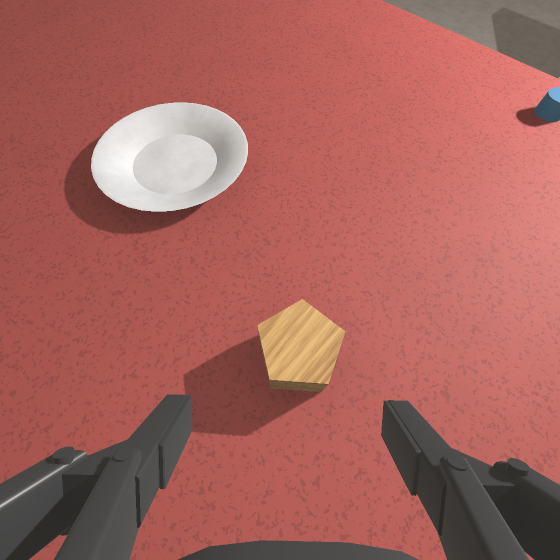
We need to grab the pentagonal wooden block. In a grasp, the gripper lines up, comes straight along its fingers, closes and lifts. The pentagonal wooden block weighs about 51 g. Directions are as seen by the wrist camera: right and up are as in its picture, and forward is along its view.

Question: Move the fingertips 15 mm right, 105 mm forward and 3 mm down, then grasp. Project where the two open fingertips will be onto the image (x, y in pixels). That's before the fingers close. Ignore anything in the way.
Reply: [254, 354] and [354, 357]

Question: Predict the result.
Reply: It's held firmly, and lifts cleanly.
